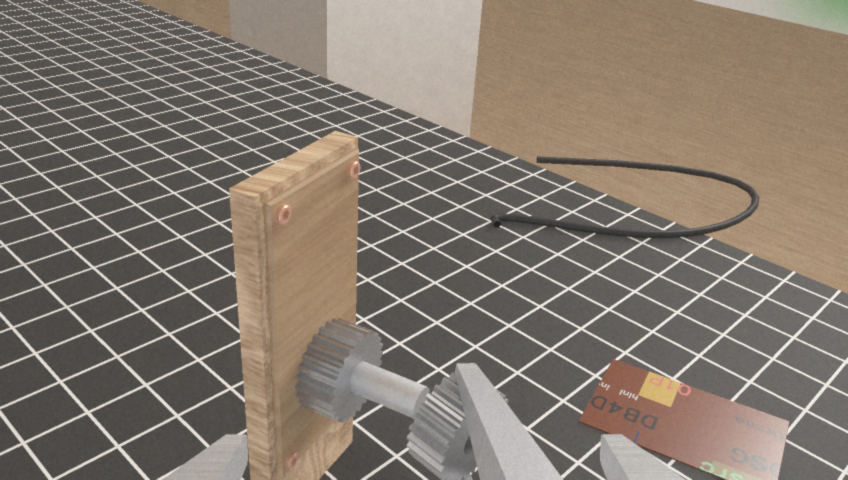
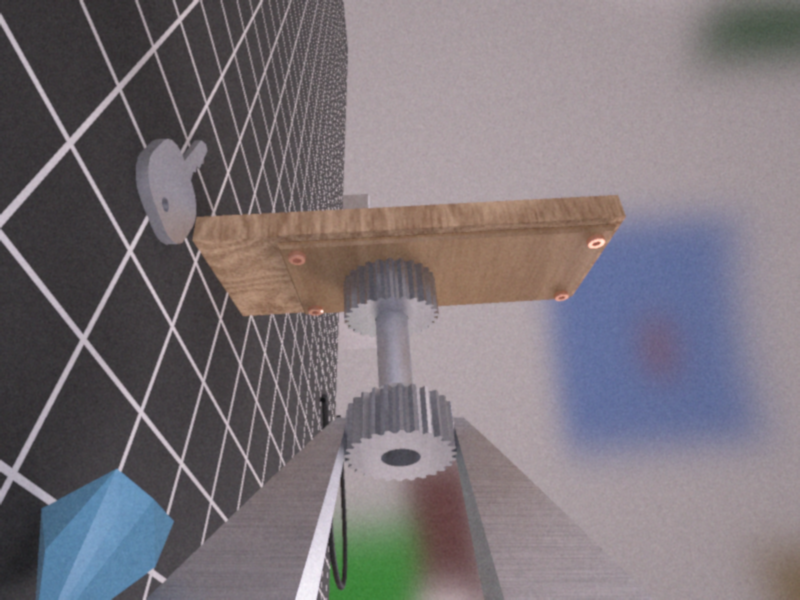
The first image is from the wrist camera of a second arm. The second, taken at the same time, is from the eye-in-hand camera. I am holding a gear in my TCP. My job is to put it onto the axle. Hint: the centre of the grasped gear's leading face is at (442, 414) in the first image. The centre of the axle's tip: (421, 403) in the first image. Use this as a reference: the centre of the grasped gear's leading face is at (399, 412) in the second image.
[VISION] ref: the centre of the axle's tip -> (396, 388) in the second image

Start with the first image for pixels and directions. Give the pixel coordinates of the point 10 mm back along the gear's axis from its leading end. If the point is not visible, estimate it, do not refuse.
(464, 430)

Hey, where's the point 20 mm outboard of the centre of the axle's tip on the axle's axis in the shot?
(473, 424)

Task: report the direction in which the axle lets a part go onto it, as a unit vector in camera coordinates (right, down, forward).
[-0.88, -0.28, 0.38]

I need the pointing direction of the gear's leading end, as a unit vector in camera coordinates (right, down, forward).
[-0.72, -0.41, 0.56]

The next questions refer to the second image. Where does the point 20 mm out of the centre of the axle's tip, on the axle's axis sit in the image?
(400, 448)

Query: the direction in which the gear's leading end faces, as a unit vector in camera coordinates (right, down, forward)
[-0.04, -0.72, 0.69]

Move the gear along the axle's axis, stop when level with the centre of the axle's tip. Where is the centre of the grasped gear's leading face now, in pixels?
(397, 386)

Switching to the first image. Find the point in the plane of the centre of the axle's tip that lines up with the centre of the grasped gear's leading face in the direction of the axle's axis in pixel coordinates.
(419, 404)

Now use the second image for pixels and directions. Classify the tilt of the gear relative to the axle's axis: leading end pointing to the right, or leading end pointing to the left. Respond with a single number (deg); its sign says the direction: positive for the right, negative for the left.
1.4

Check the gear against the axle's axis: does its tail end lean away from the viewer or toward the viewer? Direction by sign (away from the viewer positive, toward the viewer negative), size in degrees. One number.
-15.5

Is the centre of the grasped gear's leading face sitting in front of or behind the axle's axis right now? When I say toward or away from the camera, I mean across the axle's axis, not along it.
in front

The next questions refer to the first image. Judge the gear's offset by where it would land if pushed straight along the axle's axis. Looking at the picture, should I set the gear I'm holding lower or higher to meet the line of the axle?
higher

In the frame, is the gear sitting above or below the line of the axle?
Below
